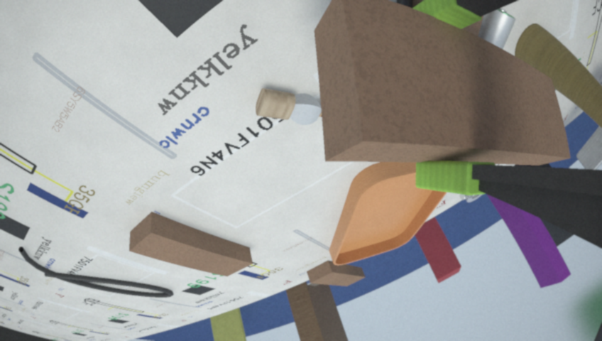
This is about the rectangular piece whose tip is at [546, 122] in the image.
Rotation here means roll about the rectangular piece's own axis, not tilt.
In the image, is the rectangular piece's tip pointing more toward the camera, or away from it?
Away

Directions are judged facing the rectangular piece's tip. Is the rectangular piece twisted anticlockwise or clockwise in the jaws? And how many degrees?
Clockwise, 12°

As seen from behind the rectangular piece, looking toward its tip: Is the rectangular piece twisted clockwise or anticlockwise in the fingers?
Anticlockwise
